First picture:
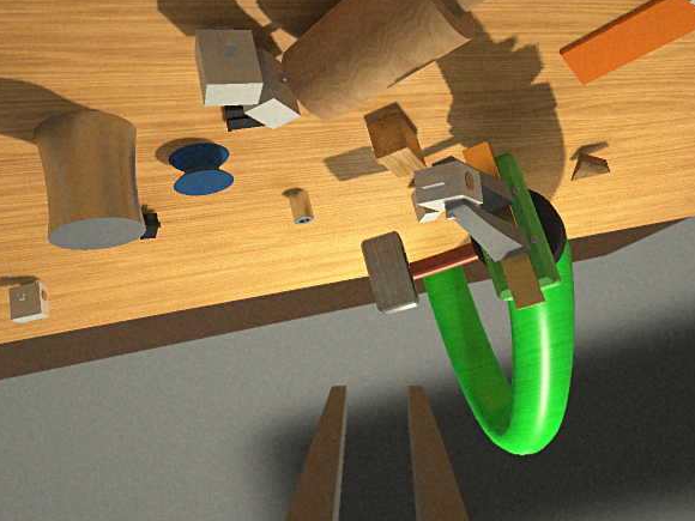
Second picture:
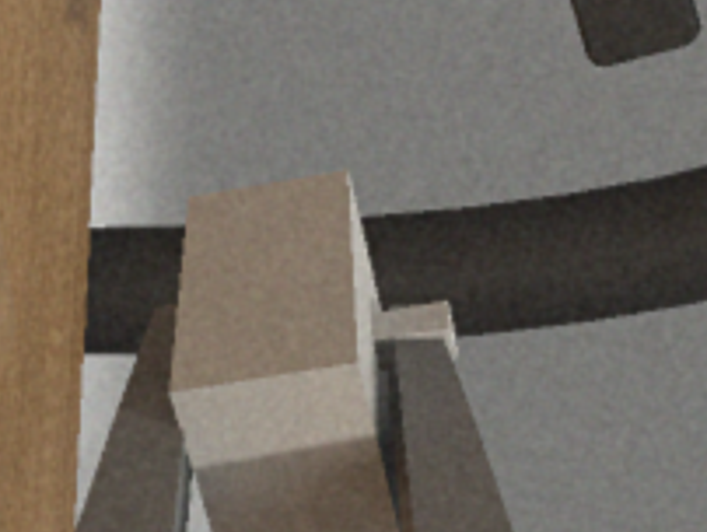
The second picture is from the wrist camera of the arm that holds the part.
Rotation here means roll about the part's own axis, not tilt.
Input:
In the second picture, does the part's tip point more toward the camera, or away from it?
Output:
away
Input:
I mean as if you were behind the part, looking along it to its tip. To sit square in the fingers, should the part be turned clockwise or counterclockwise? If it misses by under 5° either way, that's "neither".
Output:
clockwise
